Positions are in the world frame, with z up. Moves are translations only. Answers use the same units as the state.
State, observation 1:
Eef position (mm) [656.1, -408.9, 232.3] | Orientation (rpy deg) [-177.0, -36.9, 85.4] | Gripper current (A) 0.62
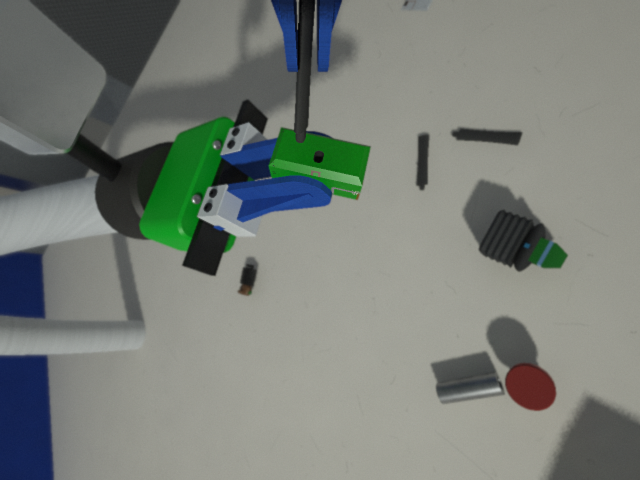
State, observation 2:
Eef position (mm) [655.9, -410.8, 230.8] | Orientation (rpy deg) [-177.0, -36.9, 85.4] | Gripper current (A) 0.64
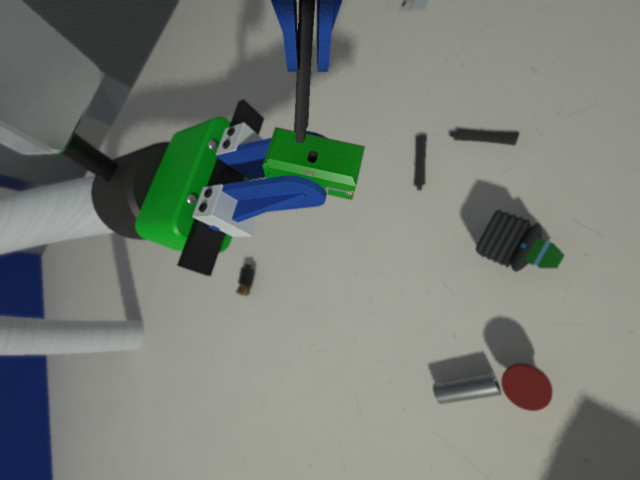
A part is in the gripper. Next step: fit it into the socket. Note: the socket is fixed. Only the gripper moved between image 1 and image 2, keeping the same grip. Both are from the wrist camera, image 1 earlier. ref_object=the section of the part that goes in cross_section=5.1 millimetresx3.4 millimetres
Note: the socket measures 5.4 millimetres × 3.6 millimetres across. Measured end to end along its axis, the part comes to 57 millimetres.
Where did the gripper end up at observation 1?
[656.1, -408.9, 232.3]

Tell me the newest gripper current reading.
0.64 A
